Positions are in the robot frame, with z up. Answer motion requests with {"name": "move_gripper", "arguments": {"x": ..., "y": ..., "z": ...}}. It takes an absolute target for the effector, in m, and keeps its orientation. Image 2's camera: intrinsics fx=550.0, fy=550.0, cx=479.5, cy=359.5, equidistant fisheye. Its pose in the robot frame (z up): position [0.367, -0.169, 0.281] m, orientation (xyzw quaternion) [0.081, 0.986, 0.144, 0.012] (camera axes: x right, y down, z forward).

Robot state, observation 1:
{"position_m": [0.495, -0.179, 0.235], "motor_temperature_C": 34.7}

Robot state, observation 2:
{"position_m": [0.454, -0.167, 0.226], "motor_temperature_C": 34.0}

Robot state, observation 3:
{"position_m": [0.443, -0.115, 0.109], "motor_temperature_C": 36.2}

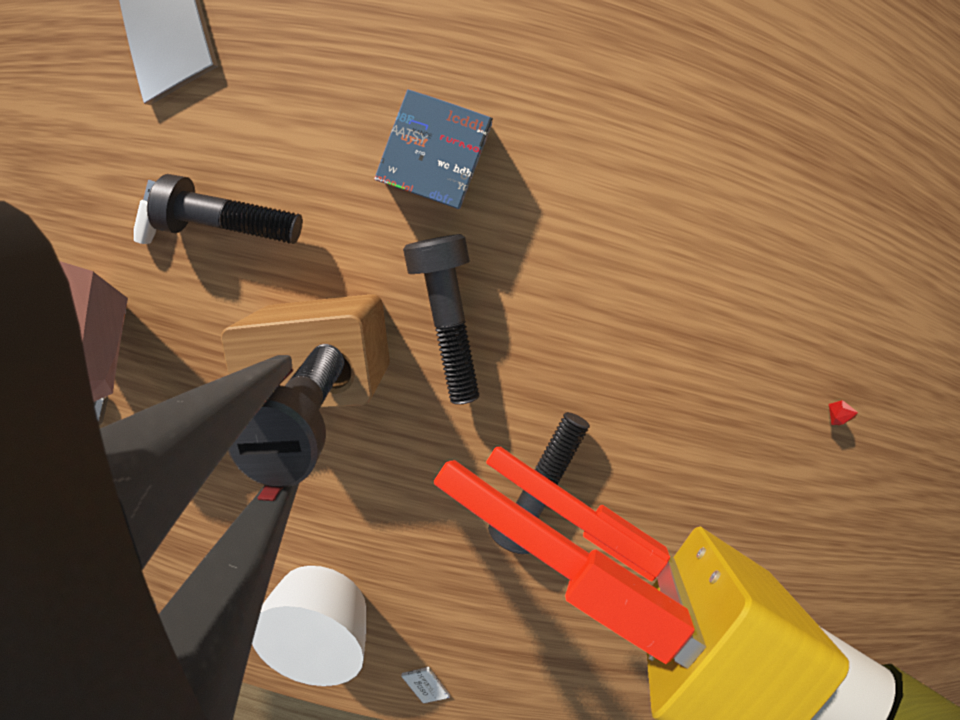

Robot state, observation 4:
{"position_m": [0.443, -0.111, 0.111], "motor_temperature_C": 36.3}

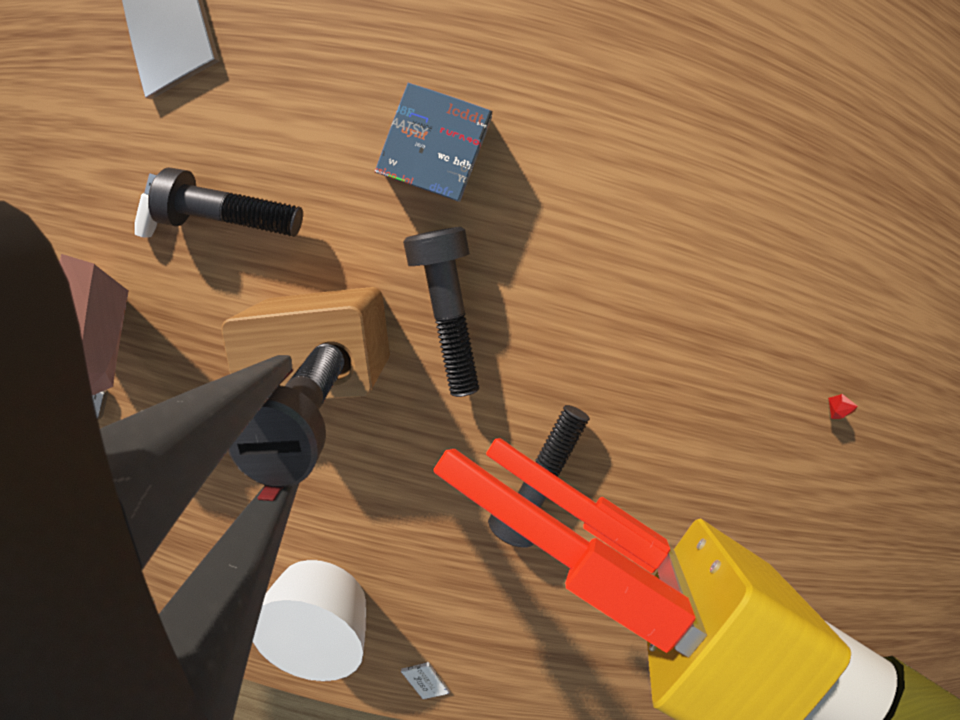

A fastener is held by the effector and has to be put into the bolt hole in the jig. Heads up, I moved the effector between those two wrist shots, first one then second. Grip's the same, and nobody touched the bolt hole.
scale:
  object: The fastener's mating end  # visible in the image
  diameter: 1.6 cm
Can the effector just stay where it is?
{"name": "move_gripper", "arguments": {"x": 0.443, "y": -0.111, "z": 0.111}}
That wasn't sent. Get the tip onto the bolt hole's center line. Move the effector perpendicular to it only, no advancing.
{"name": "move_gripper", "arguments": {"x": 0.442, "y": -0.108, "z": 0.111}}
